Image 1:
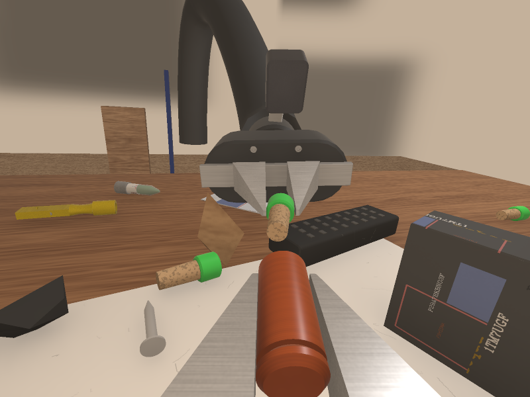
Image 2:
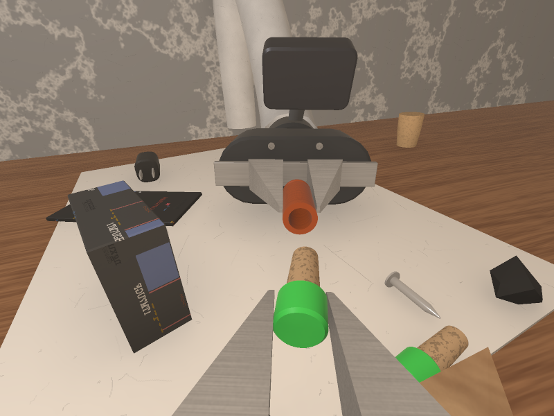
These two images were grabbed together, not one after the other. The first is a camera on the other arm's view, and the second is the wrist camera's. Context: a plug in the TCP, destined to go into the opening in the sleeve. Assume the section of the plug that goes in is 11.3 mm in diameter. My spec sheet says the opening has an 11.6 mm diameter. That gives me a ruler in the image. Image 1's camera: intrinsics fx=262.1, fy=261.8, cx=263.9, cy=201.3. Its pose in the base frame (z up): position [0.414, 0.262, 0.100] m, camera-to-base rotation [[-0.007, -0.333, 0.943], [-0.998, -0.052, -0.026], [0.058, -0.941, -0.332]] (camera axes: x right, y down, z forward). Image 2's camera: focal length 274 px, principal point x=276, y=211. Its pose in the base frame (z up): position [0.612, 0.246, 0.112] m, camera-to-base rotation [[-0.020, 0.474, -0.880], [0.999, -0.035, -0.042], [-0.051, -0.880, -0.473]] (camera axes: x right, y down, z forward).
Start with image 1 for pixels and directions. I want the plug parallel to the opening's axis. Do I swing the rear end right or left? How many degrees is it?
Left, 6°

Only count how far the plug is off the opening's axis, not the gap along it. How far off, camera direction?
2 mm too far from the camera.

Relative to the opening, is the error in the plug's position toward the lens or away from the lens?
Away from the lens

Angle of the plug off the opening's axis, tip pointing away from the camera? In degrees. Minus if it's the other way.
-4

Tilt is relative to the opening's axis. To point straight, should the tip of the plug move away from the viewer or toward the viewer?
away

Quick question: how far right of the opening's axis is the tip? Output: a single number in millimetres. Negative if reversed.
-1

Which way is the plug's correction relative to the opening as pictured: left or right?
Right
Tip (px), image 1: x=277, y=232
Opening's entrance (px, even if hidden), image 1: x=282, y=270
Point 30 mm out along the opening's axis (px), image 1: x=278, y=228
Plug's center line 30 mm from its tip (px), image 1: x=280, y=208
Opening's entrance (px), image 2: x=300, y=219
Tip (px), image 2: x=305, y=257
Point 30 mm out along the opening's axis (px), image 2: x=304, y=251
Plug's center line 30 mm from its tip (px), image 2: x=300, y=317
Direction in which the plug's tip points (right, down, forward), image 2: [0.14, -0.44, 0.89]
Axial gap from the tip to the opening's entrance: 31 mm
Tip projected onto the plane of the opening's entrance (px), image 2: x=300, y=223
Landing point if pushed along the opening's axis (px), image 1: x=280, y=275
